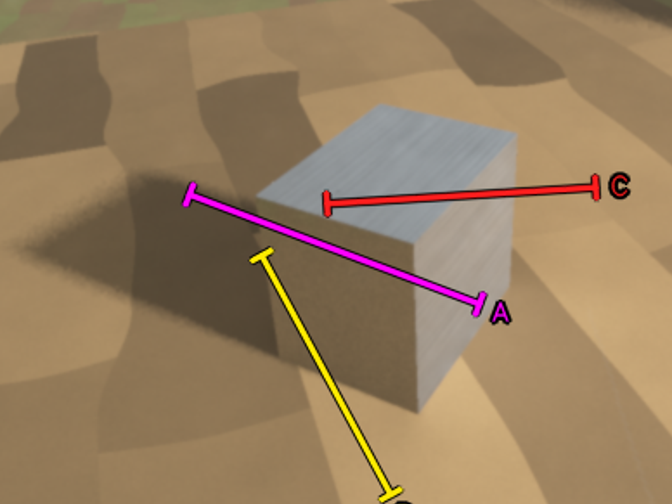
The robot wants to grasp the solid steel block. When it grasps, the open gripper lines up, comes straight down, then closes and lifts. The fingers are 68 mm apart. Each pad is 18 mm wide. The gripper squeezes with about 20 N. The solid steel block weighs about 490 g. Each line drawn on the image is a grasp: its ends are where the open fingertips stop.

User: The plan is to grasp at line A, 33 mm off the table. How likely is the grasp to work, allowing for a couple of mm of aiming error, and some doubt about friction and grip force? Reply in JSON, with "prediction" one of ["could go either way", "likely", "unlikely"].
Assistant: {"prediction": "likely"}
